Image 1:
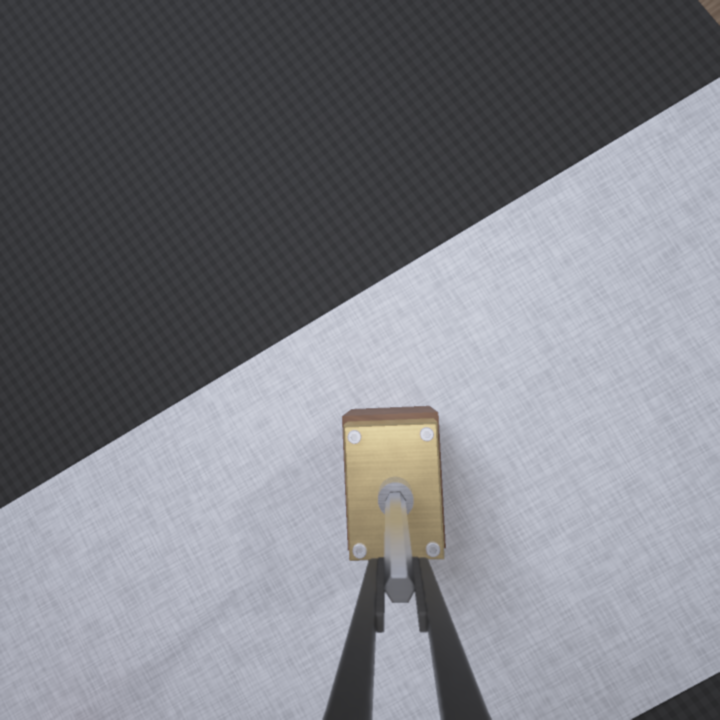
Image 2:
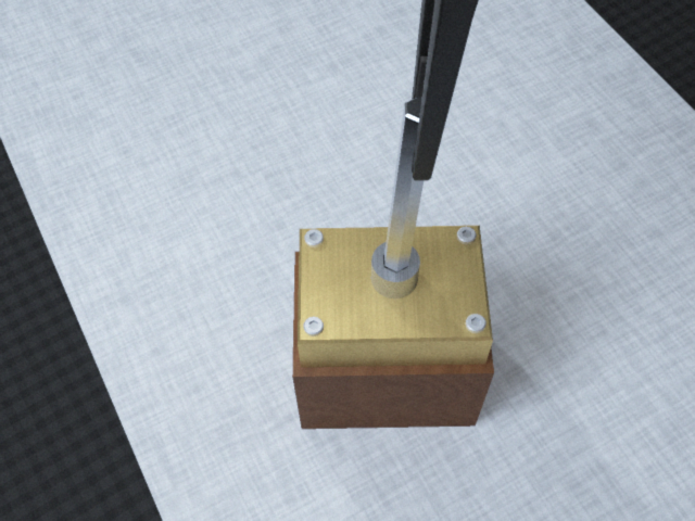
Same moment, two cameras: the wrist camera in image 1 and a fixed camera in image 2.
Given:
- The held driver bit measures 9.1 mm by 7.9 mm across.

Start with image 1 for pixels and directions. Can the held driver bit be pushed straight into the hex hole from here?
No. Swing the held driver bit's rear end 2.4° toward the viewer, pivoting on its tip. Then push it straight in.
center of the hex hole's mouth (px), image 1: (395, 500)
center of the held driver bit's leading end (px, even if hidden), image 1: (395, 500)
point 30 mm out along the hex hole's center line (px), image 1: (396, 522)
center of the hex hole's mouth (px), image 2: (395, 260)
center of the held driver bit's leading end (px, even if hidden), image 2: (396, 260)
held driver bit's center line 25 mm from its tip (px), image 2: (402, 219)
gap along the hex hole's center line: 0 mm
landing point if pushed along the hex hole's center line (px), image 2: (396, 261)
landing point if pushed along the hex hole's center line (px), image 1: (395, 500)
